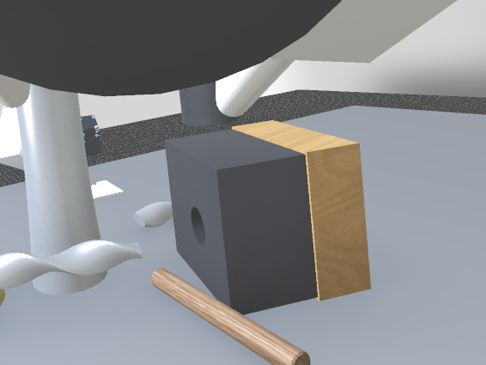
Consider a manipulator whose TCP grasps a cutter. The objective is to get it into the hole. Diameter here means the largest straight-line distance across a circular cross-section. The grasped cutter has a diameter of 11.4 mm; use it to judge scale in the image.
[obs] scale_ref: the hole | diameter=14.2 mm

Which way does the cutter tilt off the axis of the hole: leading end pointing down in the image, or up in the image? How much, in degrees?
Down, 2 degrees
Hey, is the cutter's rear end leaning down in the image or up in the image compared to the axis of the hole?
Up
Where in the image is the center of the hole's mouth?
[197, 226]
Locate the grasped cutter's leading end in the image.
[139, 250]
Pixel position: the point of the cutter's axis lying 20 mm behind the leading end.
[82, 258]
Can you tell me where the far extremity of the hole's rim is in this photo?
[192, 227]
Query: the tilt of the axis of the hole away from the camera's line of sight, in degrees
73 degrees
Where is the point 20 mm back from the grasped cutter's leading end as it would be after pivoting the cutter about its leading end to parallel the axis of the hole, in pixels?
[83, 261]
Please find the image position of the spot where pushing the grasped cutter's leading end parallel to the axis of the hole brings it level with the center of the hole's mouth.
[200, 237]
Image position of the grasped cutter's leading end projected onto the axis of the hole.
[137, 238]
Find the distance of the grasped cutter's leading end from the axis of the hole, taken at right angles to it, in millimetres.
4 mm
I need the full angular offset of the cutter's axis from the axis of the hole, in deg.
5 degrees
